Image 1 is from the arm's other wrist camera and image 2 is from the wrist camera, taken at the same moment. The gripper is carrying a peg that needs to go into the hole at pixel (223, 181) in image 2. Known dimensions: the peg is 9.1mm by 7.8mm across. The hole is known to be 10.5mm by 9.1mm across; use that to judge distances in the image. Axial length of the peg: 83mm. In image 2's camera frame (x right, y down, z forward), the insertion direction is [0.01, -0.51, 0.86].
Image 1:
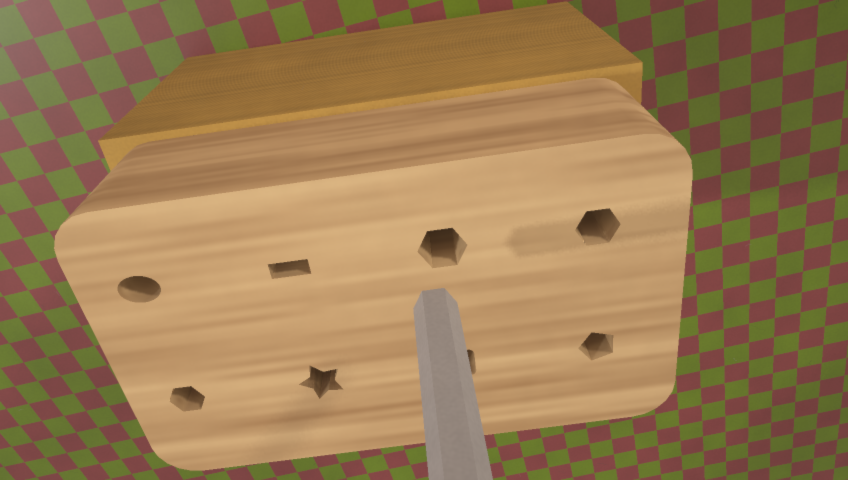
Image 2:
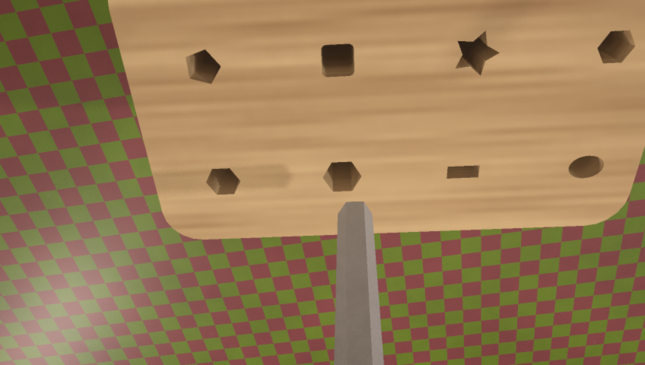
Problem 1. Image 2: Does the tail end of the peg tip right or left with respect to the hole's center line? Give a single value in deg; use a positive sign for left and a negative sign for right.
1.4
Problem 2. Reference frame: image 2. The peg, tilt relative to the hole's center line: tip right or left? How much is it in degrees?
right, 1.4 degrees
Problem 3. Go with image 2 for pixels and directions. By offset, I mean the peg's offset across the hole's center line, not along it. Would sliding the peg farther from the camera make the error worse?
No
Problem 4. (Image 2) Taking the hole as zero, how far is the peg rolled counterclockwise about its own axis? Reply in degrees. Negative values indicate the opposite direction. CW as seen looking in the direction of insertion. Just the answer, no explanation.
-1.1
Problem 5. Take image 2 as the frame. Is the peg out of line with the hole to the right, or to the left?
right
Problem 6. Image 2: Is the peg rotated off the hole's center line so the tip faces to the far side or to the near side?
near side
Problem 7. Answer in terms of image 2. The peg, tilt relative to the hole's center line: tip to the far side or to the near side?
near side
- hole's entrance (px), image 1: (597,227)
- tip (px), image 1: (435,305)
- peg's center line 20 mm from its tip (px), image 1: (444,368)
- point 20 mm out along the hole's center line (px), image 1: (624,275)
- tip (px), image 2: (355,213)
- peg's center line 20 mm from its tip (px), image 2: (356,266)
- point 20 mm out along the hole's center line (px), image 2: (209,219)
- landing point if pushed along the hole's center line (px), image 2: (351,174)
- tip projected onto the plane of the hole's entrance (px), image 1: (430,252)
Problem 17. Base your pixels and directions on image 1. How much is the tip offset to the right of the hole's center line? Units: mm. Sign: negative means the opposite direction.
-38.1
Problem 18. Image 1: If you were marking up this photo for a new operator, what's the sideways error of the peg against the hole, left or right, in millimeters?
Left, 38.1 mm
